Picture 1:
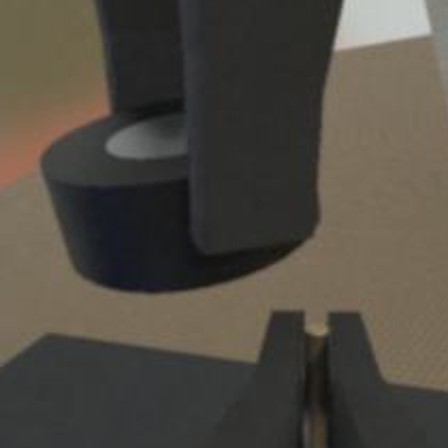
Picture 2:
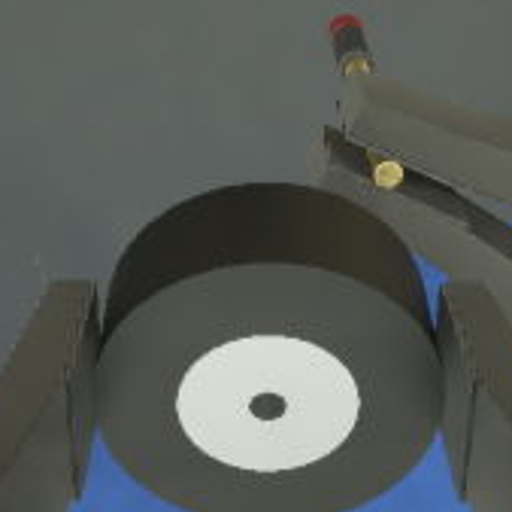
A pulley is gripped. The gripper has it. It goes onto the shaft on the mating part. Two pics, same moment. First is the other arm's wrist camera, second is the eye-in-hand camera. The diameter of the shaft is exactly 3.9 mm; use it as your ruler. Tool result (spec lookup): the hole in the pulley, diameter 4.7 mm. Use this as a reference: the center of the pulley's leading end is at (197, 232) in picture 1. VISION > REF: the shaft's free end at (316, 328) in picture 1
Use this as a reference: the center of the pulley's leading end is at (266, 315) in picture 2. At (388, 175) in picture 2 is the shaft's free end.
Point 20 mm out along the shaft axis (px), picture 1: (319, 214)
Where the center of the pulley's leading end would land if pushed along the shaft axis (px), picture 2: (264, 270)

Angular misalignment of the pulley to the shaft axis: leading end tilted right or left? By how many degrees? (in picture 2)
Right, 2 deg

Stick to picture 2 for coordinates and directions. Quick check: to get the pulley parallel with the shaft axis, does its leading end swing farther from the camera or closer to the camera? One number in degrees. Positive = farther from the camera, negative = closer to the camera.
9

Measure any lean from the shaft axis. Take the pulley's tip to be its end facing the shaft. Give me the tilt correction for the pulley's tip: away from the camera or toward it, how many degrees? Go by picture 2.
Away from the camera, 9°
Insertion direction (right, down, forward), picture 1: [-0.02, 0.90, 0.44]
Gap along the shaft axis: 13.1 mm
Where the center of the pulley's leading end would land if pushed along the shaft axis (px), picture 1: (200, 301)
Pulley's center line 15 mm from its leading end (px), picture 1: (178, 148)

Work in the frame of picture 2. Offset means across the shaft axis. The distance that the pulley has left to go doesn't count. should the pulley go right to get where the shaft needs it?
yes

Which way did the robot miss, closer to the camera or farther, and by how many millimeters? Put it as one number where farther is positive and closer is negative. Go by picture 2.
+11.6 mm

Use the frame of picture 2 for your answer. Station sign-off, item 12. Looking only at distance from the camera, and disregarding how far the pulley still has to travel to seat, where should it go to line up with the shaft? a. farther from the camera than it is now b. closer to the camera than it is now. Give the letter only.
b
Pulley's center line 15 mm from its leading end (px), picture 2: (267, 392)
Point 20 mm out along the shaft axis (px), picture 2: (407, 238)
